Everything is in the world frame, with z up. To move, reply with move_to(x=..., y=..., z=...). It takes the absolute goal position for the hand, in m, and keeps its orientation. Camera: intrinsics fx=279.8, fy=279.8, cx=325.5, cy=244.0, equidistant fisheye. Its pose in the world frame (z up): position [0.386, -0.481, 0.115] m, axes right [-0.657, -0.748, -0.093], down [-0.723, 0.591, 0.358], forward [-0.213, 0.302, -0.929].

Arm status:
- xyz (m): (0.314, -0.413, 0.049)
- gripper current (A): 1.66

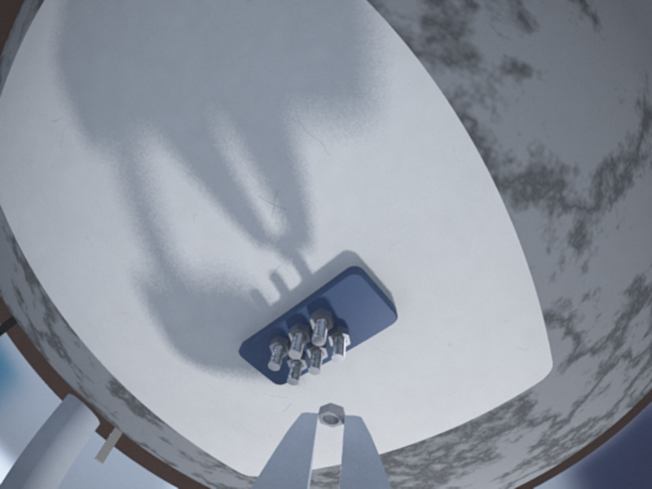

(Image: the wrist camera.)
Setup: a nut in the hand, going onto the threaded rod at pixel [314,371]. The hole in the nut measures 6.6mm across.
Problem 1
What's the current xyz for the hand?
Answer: (0.314, -0.413, 0.049)
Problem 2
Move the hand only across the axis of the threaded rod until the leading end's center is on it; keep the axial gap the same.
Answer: move_to(x=0.322, y=-0.406, z=0.049)
